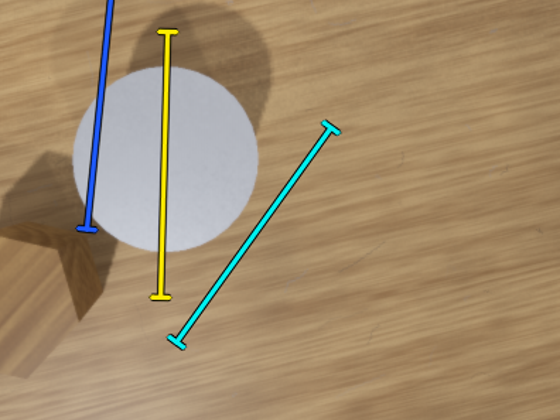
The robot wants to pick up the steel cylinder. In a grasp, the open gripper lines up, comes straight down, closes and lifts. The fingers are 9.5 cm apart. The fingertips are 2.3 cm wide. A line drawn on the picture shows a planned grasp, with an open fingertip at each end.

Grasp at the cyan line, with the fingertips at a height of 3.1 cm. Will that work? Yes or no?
No
